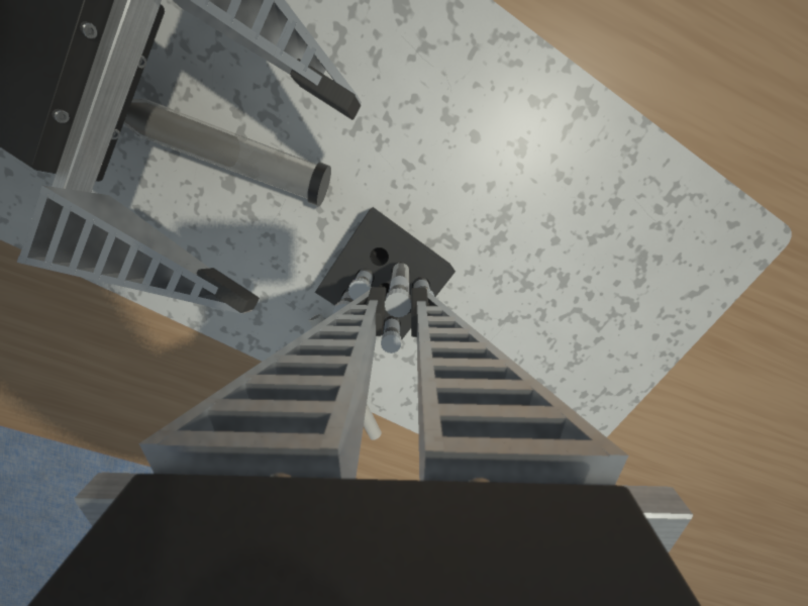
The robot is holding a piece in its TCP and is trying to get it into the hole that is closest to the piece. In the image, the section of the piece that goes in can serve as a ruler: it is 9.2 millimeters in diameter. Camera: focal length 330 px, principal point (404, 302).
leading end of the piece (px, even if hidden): (401, 270)
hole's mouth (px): (400, 271)
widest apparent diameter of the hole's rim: 19 px
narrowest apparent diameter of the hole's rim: 18 px
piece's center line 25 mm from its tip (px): (399, 284)
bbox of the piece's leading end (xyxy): [393, 263, 408, 277]
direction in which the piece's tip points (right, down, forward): [0.02, -0.38, 0.93]
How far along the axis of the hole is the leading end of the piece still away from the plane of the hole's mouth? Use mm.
Unclear from nearly end-on: about 3 to 24 mm. A look from the side would settle it.
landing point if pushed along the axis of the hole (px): (401, 266)
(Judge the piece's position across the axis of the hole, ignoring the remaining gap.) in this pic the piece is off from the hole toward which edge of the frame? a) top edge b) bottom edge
a
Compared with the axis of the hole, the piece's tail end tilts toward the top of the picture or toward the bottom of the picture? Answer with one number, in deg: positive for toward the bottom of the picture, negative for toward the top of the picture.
3.3
